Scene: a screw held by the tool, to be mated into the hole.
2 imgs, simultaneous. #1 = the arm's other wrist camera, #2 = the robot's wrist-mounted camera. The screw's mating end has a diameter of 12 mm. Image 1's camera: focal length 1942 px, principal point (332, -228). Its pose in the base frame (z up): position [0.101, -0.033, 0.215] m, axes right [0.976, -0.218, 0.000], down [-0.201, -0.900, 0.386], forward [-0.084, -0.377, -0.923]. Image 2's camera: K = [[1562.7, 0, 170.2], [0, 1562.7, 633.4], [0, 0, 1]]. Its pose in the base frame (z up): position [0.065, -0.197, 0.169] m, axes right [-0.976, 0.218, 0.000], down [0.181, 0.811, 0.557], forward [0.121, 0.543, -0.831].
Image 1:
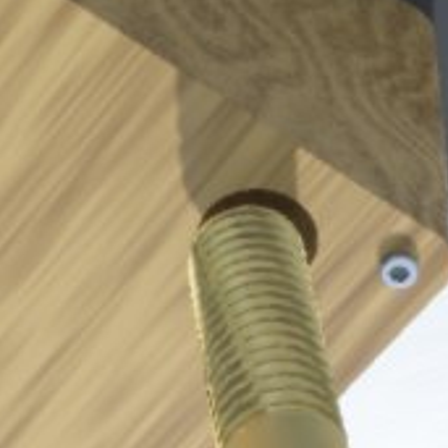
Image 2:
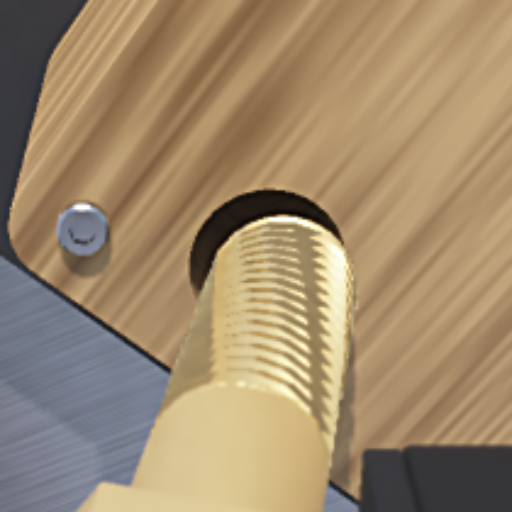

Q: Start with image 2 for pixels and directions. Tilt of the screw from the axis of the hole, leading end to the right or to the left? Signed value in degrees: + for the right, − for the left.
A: 9

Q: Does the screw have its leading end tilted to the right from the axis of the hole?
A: Yes

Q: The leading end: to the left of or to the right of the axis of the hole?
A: Right

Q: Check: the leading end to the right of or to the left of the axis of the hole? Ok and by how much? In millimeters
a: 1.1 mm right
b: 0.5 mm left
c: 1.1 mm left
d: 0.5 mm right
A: a

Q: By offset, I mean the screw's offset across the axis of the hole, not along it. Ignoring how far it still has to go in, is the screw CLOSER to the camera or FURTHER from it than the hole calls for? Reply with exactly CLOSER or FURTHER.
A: FURTHER

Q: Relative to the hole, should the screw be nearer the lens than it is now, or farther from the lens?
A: Nearer
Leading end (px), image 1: (244, 251)
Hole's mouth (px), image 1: (257, 240)
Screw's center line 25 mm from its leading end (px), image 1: (276, 417)
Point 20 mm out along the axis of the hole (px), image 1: (249, 369)
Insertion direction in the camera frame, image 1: [0.00, -0.39, 0.92]
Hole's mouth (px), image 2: (267, 266)
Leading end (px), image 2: (284, 285)
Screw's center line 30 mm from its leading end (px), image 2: (238, 460)
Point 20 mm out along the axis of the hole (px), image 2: (282, 370)
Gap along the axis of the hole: 2.7 mm
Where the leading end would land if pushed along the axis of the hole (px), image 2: (282, 273)
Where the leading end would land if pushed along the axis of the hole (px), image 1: (245, 235)

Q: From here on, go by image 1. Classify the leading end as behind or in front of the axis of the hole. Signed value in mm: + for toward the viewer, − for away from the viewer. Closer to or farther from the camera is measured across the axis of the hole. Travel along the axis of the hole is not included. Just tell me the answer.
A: 0.5

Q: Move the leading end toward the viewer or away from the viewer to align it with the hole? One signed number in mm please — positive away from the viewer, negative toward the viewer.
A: 0.5
